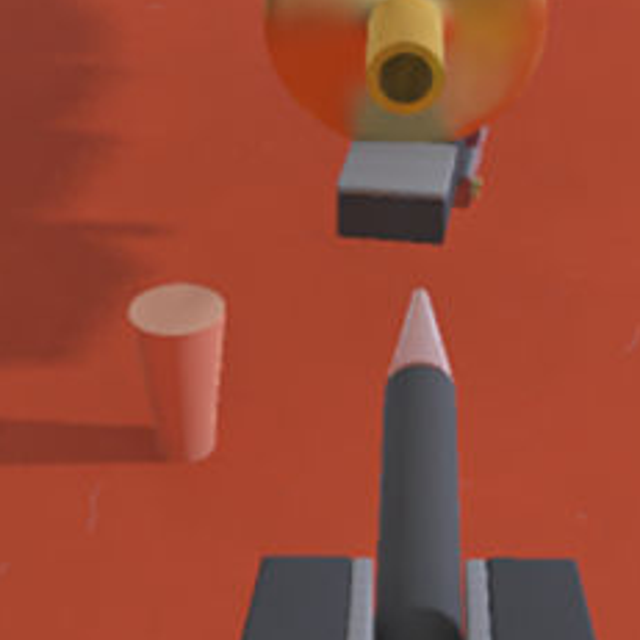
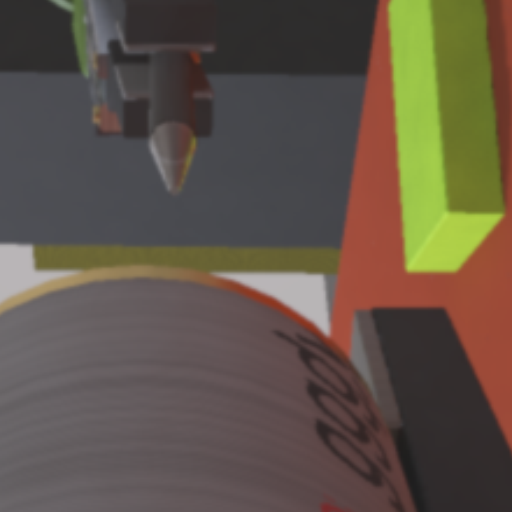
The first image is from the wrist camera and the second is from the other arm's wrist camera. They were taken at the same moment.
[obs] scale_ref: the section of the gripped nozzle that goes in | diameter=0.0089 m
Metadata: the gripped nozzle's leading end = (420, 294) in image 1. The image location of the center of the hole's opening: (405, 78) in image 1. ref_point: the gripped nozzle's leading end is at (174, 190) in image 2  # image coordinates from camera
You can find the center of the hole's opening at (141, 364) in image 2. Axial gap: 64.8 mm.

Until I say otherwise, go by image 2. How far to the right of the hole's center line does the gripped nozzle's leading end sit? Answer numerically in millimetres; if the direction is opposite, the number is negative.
5.7
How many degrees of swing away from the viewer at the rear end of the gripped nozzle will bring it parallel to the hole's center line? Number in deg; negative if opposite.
1
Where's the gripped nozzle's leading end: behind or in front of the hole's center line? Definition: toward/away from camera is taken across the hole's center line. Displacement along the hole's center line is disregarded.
behind
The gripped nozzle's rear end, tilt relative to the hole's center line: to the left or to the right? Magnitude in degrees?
1 degree right
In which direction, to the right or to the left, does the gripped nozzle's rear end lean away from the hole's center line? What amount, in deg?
1 degree right
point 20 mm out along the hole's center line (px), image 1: (405, 125)
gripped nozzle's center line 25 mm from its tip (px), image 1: (419, 395)
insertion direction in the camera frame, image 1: [0.01, -0.49, 0.87]
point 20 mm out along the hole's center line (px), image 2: (141, 294)
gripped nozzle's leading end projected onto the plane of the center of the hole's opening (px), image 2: (186, 377)
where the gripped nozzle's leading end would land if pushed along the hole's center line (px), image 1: (416, 108)
